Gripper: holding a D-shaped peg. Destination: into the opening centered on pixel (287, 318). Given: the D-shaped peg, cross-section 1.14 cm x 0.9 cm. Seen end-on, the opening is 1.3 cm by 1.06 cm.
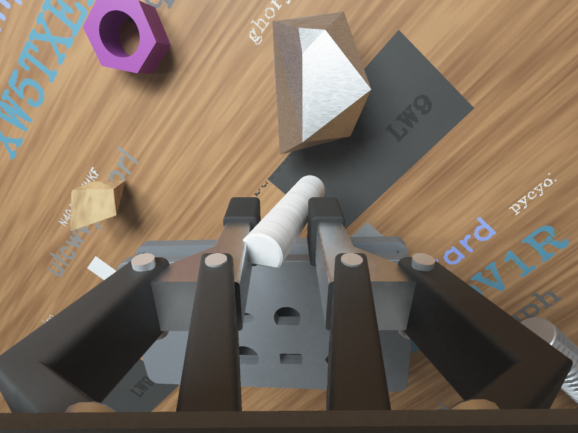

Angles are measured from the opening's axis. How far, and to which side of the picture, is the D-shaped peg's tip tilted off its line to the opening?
10° to the right
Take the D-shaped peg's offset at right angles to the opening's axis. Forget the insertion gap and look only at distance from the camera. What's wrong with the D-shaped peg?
Too close to the camera.
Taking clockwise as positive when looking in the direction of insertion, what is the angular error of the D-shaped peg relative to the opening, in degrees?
5°
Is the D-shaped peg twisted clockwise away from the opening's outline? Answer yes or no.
Yes
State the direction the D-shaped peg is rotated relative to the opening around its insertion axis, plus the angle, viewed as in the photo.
clockwise, 5°
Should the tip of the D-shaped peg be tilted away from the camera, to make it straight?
Yes
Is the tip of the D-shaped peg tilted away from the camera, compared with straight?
No
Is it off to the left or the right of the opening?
right
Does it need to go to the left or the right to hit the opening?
left
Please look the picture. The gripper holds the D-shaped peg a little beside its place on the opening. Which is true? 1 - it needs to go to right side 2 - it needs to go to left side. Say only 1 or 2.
2
